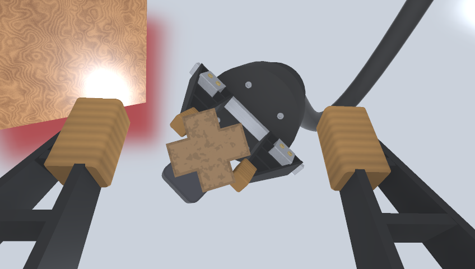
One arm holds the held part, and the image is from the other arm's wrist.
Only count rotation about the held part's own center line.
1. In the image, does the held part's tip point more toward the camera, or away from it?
Toward
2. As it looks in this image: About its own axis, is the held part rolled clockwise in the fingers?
Yes
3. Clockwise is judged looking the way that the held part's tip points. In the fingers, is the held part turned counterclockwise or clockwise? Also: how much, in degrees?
29.5° counterclockwise
